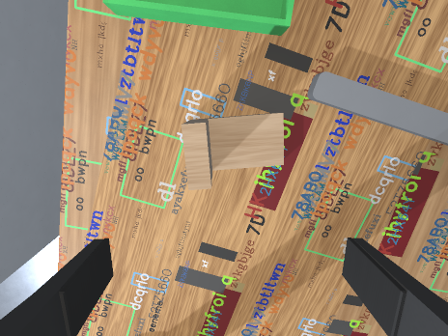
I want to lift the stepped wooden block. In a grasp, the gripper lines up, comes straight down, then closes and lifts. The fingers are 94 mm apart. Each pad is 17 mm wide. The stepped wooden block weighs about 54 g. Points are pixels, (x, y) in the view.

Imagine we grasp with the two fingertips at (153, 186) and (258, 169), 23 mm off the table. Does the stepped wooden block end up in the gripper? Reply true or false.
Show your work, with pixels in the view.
Way in: clear.
The fingers overlap it by 44 mm from their tips.
Width at the pads: 16 mm
Once gripped, the pads press on it head-on.
Weight: about 54 g
Center of mass: (221, 146), 28 mm horizontally from the middle of where it's gripped
The pads can hold that.
Answer: true
